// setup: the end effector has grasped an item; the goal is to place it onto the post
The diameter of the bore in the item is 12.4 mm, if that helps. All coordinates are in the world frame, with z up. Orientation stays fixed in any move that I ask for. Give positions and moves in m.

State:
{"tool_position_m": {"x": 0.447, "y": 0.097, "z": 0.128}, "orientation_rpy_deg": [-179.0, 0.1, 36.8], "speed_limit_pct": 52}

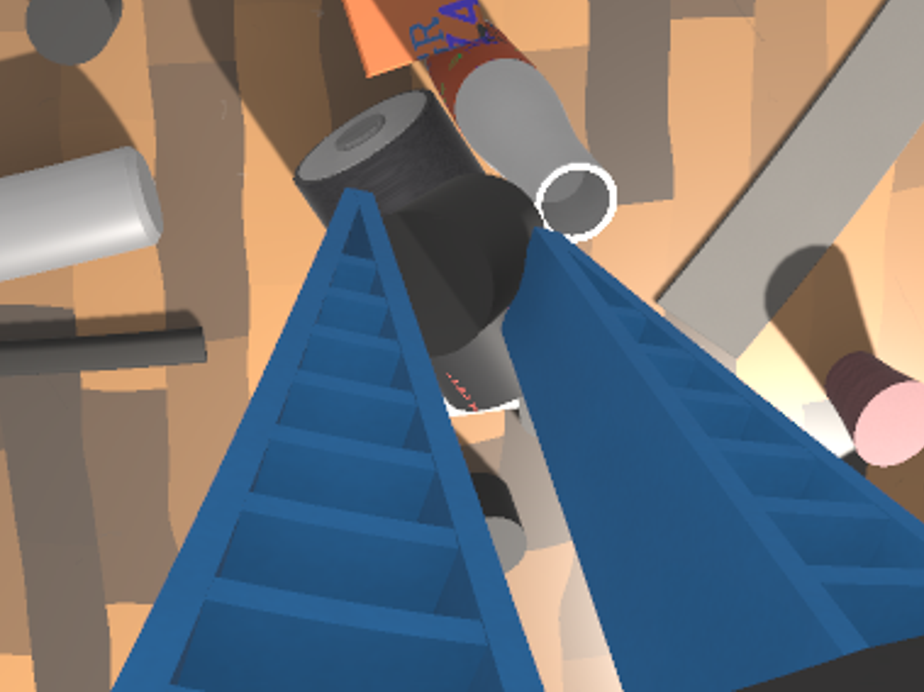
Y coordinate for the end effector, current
0.097 m
